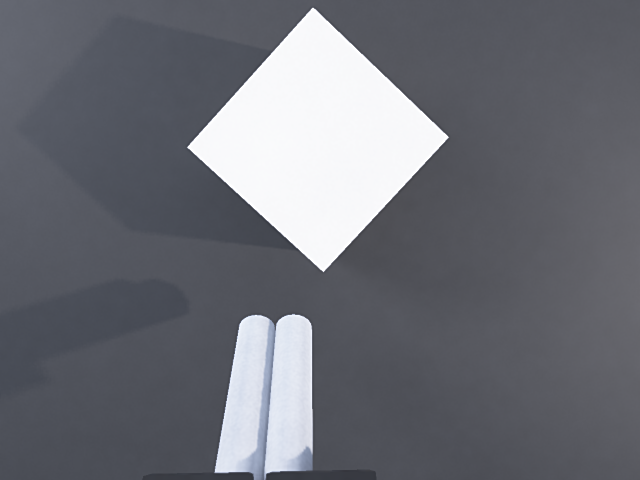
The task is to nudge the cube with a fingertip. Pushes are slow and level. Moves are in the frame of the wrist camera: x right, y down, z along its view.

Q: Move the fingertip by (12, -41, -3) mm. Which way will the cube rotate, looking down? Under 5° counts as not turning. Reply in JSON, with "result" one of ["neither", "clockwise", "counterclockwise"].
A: {"result": "counterclockwise"}

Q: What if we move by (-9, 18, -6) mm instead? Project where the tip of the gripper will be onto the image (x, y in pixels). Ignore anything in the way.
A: (237, 404)

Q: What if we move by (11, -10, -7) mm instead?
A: (319, 289)
